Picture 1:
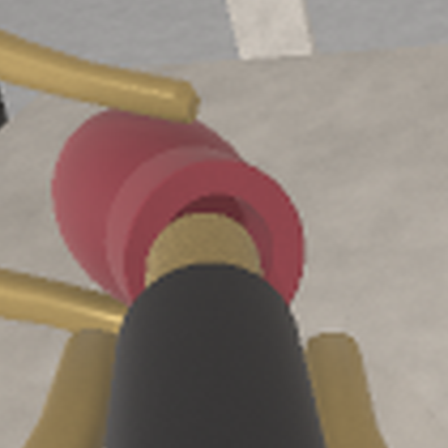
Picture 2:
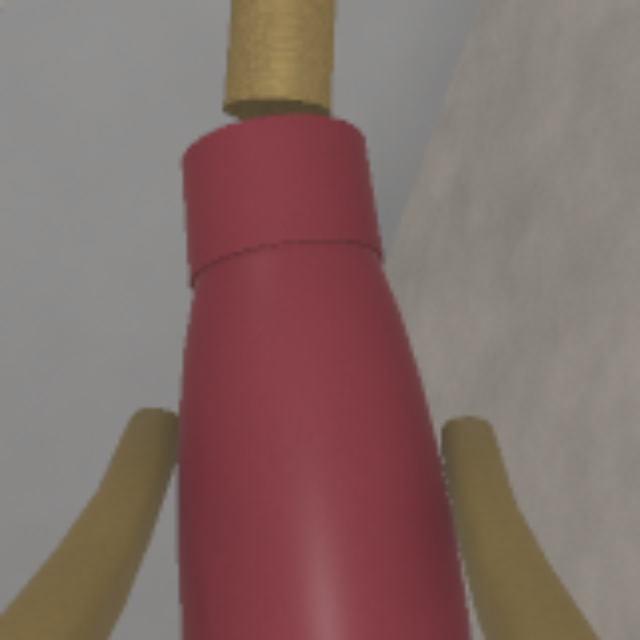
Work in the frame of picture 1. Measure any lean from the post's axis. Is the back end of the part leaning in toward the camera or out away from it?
away
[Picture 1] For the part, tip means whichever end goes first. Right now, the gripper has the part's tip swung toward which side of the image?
Right
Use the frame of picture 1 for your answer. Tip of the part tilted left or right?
Right
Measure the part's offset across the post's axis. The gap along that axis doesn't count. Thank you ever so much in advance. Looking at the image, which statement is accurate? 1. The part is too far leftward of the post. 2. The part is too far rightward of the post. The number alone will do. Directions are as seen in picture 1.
2
